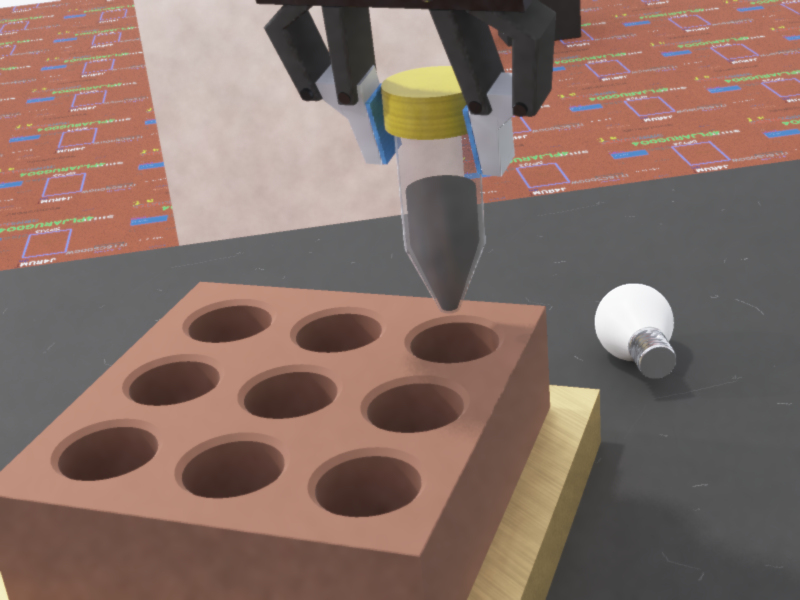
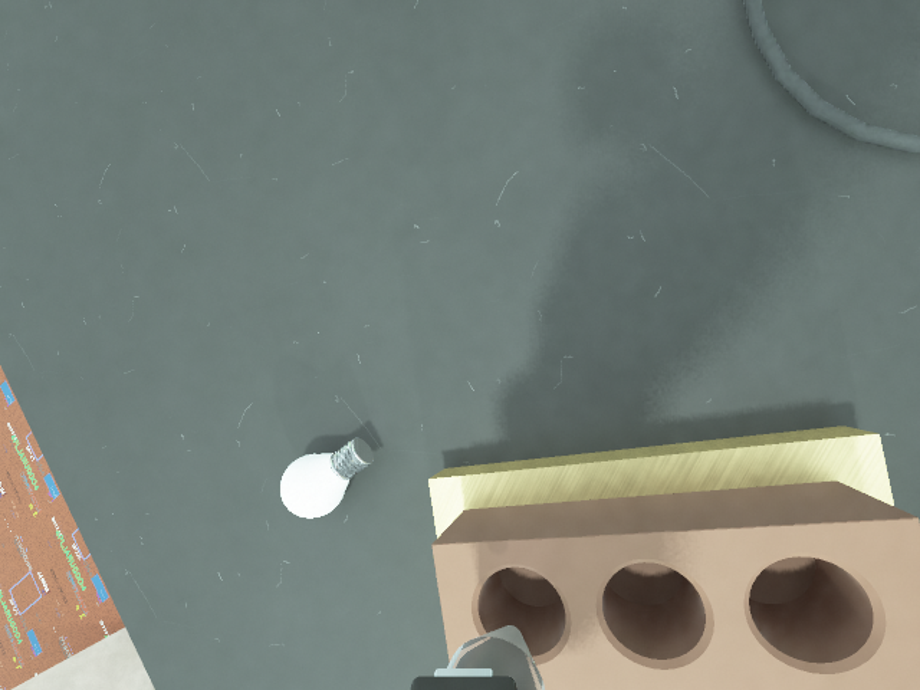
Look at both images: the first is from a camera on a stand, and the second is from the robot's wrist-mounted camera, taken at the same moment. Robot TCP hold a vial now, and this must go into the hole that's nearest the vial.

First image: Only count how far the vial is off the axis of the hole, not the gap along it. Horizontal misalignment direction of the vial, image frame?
left
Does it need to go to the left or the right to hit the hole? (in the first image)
right
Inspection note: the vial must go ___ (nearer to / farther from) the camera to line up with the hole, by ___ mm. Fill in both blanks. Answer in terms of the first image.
Nearer to, 1 mm
